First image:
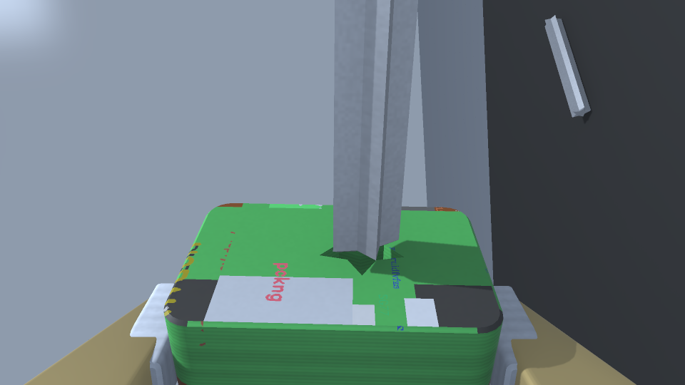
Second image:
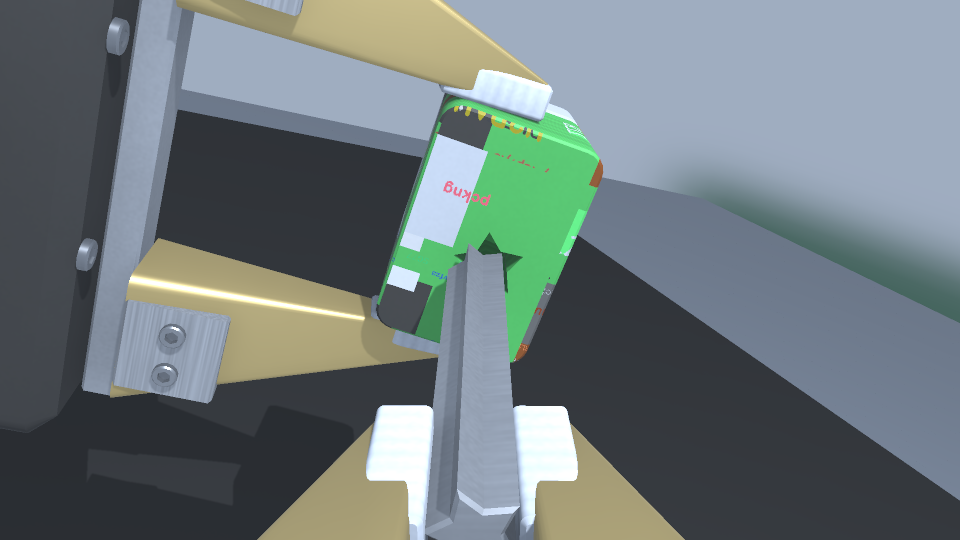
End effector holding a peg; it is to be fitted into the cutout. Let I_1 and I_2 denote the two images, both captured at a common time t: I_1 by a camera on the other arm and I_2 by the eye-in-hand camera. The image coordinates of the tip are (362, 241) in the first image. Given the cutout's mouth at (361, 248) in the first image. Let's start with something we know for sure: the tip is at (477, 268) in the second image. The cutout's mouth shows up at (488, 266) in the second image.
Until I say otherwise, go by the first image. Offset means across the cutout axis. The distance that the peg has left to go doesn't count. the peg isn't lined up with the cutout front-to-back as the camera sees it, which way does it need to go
back, away from the camera

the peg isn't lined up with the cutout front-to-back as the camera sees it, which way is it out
forward, toward the camera

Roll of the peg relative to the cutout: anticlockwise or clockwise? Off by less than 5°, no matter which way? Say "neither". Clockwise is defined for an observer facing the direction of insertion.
Anticlockwise

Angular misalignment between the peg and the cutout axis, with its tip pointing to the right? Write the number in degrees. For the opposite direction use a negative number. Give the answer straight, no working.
0
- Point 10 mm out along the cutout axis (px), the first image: (363, 186)
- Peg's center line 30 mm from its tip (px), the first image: (371, 16)
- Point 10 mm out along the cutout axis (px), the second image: (489, 289)
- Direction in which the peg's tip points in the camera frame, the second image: [0.01, -0.37, 0.93]
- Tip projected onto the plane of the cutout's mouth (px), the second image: (477, 263)
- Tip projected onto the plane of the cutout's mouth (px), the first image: (362, 256)

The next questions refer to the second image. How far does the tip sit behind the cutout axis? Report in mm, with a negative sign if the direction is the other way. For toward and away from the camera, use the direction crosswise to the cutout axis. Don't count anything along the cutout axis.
-1
